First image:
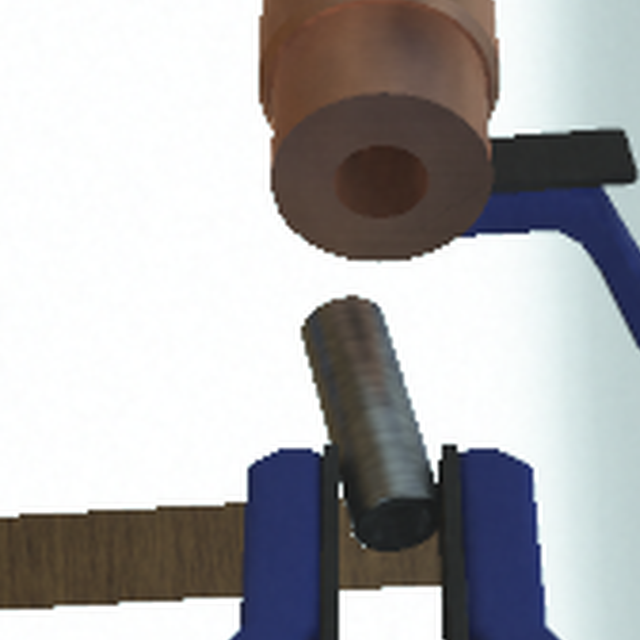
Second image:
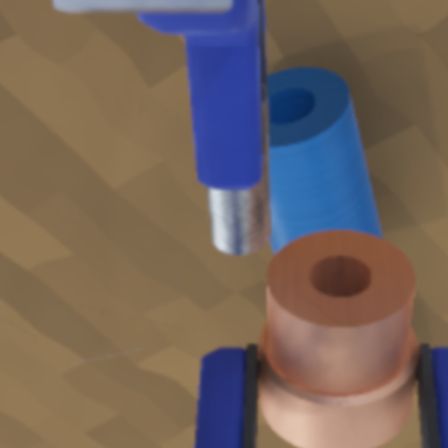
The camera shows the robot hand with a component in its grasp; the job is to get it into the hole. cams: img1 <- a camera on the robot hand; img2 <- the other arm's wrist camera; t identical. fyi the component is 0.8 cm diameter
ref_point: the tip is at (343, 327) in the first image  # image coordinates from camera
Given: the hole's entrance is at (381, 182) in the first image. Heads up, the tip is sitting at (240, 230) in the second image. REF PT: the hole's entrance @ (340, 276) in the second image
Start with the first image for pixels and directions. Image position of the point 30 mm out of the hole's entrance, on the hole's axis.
(387, 447)

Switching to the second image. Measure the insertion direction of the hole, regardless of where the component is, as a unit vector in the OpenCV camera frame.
[0.00, 0.69, 0.73]

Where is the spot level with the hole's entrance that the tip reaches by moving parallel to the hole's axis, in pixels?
(242, 260)

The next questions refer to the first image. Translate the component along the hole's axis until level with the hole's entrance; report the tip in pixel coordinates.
(343, 288)

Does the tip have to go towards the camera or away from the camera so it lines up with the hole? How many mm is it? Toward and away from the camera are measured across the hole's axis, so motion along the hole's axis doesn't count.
Towards, 12.9 mm

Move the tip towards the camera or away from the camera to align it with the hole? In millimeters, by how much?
Towards, 12.9 mm

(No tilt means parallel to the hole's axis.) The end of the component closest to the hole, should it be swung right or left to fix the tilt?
It should be swung right.
